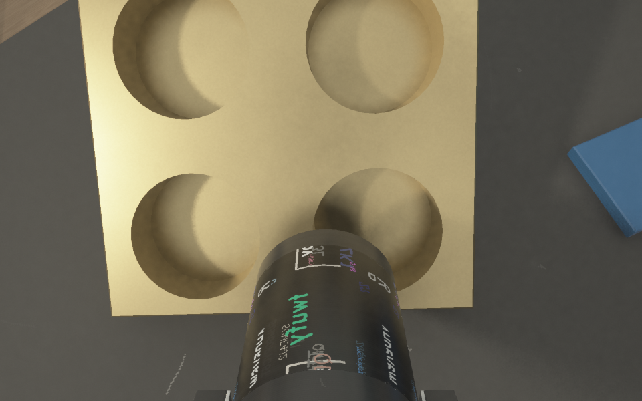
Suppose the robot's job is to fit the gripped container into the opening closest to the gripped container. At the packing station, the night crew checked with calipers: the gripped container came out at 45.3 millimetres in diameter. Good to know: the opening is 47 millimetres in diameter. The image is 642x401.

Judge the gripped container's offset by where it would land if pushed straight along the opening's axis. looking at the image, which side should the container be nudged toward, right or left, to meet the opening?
right

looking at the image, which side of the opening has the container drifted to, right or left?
left

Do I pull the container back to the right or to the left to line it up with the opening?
right

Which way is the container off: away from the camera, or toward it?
away

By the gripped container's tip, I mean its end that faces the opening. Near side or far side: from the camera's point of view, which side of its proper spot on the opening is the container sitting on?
Far side

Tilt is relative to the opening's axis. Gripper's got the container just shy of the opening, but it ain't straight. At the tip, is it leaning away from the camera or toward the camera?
Toward

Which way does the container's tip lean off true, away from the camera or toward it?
Toward

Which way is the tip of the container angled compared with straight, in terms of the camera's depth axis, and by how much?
Toward the camera, 18°
